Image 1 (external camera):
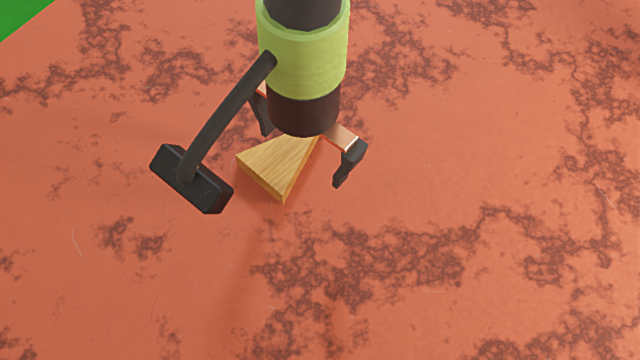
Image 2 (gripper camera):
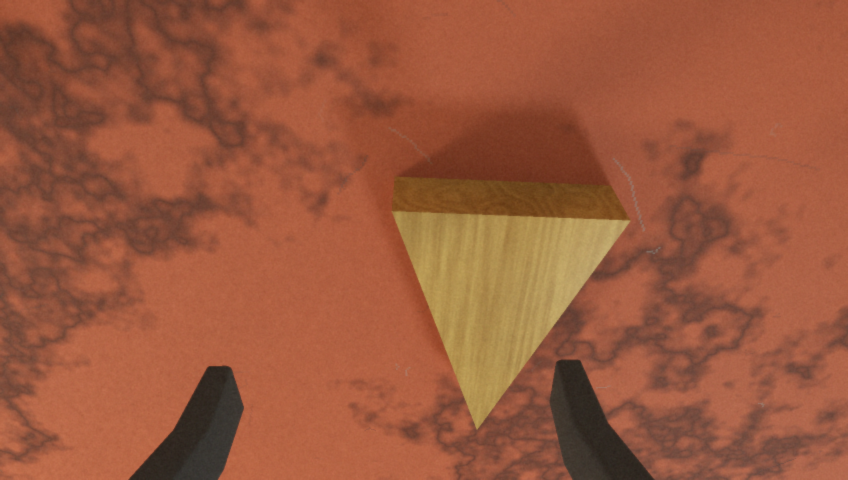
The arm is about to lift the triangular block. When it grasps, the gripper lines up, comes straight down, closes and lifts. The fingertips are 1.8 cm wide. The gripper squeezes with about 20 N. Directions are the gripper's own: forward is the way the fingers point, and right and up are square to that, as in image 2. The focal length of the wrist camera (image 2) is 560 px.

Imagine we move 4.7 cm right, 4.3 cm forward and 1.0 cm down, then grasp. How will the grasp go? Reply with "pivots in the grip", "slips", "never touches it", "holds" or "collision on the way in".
holds

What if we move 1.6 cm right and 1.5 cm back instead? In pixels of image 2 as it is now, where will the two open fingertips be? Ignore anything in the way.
(289, 435) and (633, 430)

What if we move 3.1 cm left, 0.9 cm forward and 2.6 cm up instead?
(98, 292) and (429, 285)

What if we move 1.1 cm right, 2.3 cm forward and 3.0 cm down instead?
(311, 393) and (562, 389)

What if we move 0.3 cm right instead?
(248, 388) and (563, 383)
